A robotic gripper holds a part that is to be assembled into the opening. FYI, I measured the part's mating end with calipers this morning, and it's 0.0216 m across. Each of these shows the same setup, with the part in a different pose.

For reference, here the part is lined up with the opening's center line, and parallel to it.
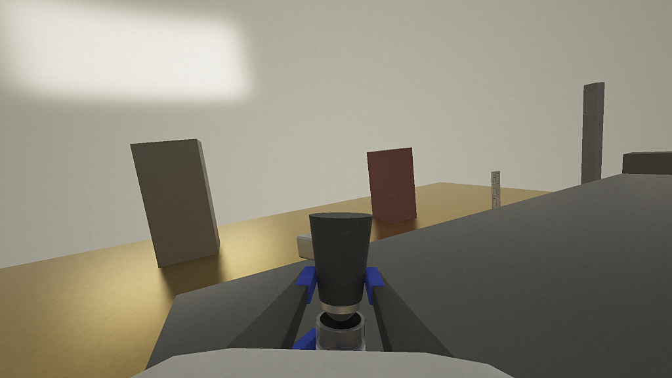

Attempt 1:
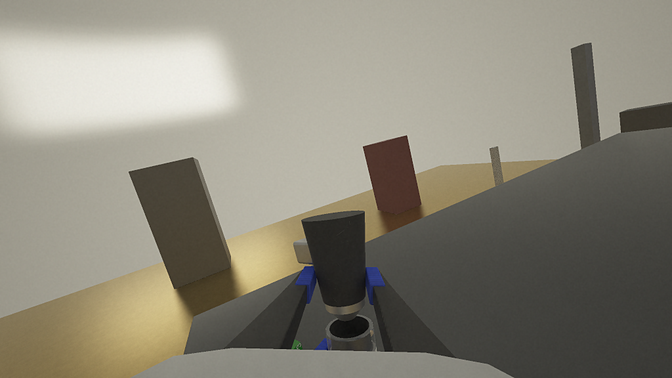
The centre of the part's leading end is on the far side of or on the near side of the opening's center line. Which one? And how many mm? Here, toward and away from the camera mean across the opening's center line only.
Near side, 3.4 mm
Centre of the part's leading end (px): (346, 316)
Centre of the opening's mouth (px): (349, 326)

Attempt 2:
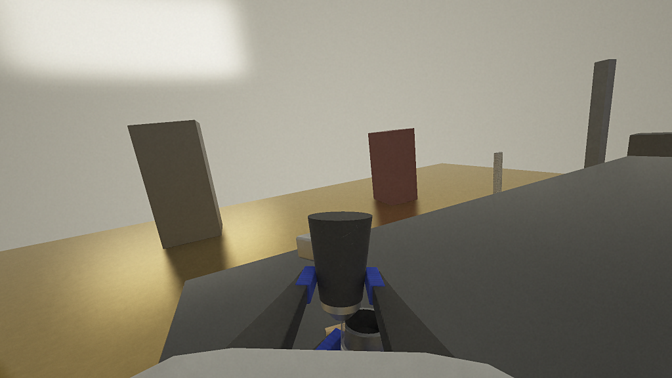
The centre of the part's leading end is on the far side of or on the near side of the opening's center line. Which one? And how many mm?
Far side, 2.7 mm
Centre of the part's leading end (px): (341, 316)
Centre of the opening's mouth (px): (366, 320)

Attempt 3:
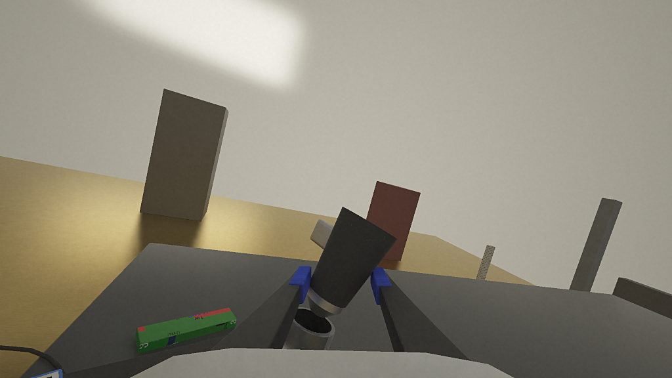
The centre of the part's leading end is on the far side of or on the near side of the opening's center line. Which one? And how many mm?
Far side, 1.7 mm
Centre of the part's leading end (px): (317, 311)
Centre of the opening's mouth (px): (312, 320)

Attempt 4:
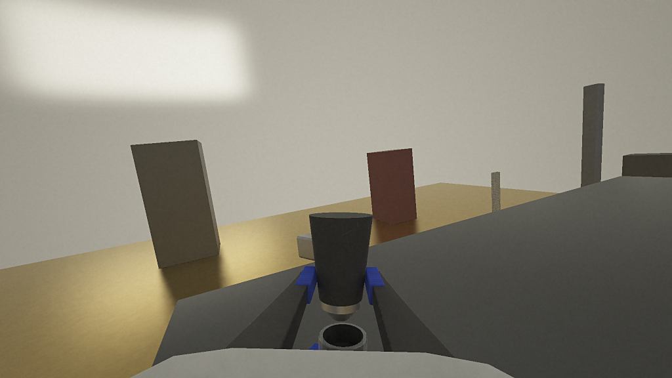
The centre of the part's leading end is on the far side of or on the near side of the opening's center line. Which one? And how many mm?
Near side, 2.9 mm
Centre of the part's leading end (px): (340, 316)
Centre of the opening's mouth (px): (342, 334)

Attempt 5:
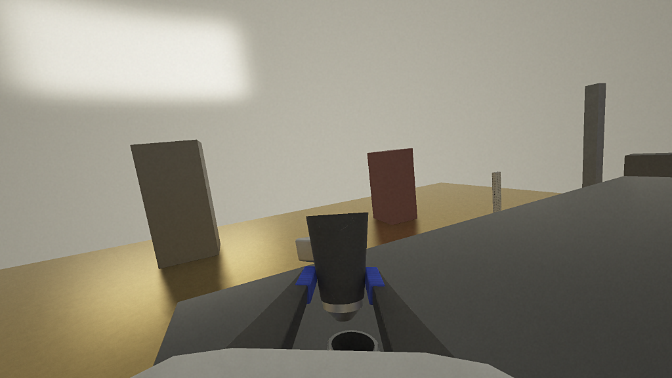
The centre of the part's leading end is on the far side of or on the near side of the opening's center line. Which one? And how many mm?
Far side, 3.2 mm
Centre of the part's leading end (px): (343, 317)
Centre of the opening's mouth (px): (352, 343)

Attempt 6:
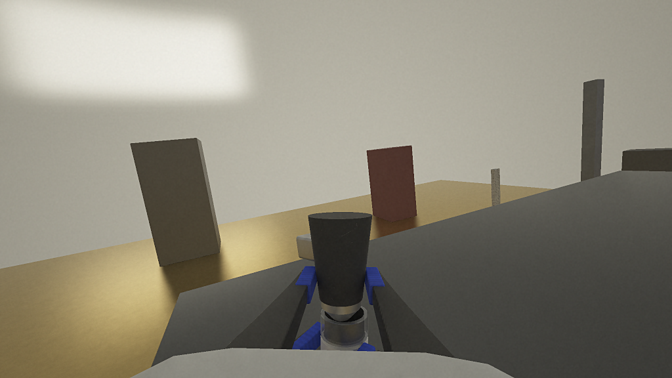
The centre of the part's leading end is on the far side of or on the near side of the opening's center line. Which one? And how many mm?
Near side, 5.6 mm
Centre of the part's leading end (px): (341, 316)
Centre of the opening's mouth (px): (344, 311)

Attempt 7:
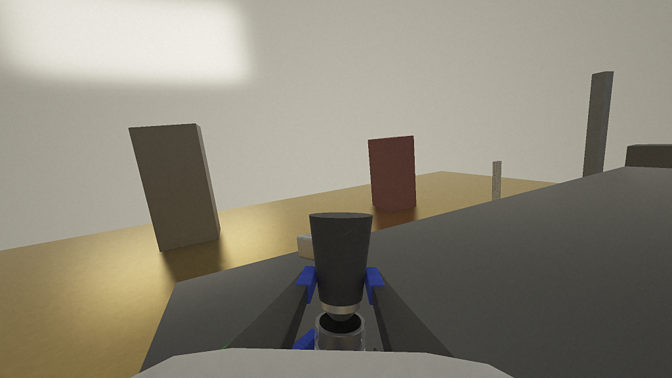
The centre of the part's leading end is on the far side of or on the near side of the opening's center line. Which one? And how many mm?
Far side, 3.3 mm
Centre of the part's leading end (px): (340, 316)
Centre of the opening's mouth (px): (340, 320)
